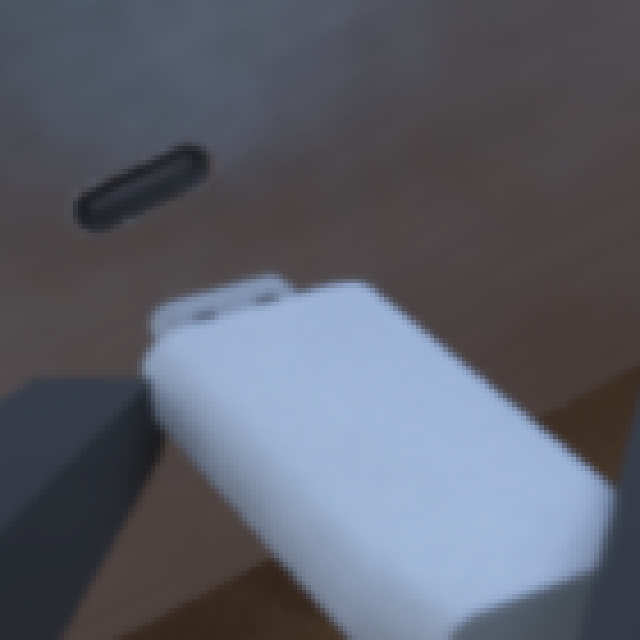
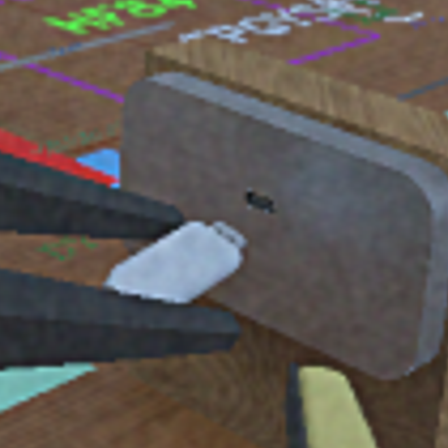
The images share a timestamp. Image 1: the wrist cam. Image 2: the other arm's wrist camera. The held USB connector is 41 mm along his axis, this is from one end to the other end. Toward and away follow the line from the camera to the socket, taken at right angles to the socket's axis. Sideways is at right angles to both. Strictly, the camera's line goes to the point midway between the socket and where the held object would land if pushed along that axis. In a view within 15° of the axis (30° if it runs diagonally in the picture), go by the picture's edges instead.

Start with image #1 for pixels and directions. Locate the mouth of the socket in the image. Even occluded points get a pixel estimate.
(142, 188)

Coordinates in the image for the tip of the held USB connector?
(218, 307)

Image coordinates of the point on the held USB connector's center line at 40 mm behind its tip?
(542, 618)

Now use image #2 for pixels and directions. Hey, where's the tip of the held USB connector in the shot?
(231, 234)

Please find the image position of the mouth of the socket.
(260, 202)

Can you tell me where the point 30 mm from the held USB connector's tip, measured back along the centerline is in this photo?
(153, 284)

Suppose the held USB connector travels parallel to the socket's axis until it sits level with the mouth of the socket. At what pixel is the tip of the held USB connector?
(262, 221)

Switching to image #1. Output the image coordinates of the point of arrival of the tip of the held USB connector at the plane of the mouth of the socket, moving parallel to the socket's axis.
(189, 234)

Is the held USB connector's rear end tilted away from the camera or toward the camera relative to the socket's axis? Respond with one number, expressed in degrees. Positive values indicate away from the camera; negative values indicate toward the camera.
-0.7

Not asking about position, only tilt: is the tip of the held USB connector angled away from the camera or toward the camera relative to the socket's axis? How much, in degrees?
away, 0.7°

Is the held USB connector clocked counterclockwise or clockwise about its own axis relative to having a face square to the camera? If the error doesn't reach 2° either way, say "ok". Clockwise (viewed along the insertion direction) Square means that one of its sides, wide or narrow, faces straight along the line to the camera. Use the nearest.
clockwise

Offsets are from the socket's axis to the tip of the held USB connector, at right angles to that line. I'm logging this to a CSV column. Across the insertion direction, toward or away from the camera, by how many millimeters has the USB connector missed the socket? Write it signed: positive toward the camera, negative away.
-4.0

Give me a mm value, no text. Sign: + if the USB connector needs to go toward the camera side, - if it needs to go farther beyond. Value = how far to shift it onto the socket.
4.0

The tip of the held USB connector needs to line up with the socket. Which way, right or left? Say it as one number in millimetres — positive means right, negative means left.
-1.6

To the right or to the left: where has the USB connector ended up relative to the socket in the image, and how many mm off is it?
To the right, 1.6 mm

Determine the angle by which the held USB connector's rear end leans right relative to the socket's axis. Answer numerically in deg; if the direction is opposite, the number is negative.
11.5

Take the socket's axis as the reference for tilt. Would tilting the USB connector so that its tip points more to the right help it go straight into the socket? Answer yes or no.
yes

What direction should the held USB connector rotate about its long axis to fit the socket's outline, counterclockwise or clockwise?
counterclockwise
